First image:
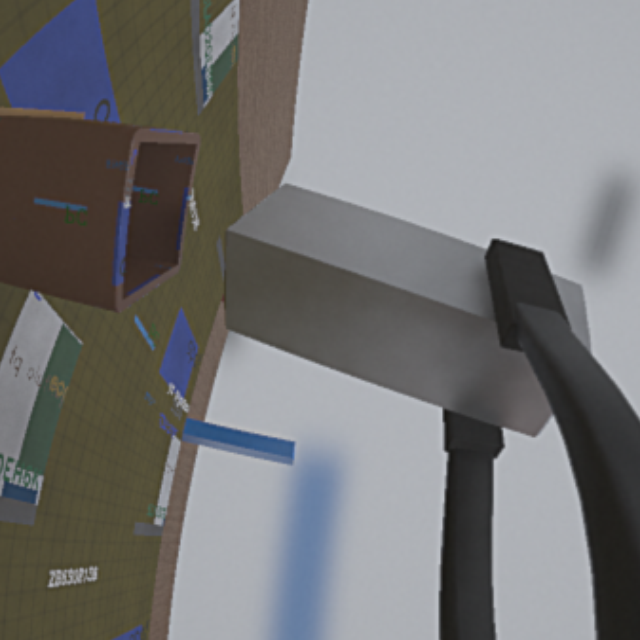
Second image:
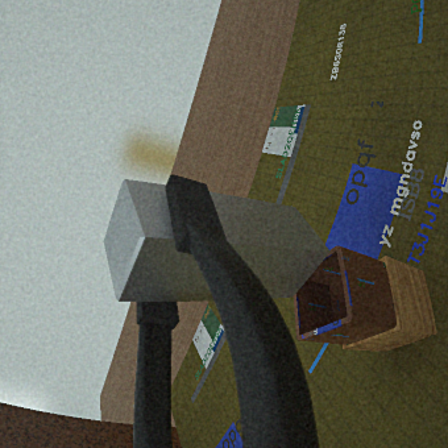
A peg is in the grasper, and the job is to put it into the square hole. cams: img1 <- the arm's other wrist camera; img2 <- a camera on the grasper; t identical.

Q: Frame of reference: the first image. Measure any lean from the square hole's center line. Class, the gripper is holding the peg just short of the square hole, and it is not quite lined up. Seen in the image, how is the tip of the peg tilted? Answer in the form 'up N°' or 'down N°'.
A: up 6.2°

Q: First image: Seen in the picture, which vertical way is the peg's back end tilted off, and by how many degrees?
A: Down, 6.2°

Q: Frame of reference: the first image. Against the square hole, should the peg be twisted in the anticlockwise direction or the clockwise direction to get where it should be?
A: clockwise

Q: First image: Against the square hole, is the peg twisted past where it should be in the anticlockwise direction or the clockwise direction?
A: anticlockwise

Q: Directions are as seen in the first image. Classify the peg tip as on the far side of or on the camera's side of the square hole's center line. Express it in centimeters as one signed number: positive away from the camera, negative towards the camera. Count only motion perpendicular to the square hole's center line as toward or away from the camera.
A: 2.0

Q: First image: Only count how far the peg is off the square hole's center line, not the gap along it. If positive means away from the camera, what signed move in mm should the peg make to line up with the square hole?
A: -20 mm

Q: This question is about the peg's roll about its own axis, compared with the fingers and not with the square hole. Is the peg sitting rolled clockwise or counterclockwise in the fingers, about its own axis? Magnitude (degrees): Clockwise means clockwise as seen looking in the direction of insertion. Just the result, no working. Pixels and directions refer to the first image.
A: 0.0°

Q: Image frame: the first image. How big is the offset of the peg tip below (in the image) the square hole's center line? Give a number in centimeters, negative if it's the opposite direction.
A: 0.6

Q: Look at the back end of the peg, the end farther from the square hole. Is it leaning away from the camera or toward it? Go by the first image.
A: Toward it

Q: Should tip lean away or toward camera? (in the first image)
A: toward
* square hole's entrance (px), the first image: (160, 213)
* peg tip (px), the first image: (251, 252)
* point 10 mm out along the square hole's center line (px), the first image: (191, 219)
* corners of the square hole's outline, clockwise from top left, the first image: (139, 142), (197, 143), (178, 264), (122, 300)
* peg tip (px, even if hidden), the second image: (296, 252)
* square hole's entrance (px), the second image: (318, 294)
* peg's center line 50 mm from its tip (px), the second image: (226, 247)
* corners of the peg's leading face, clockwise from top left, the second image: (296, 210), (329, 251), (294, 294), (268, 252)
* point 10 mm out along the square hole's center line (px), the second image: (307, 292)
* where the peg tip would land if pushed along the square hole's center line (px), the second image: (326, 260)
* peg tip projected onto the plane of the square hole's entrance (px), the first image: (179, 237)
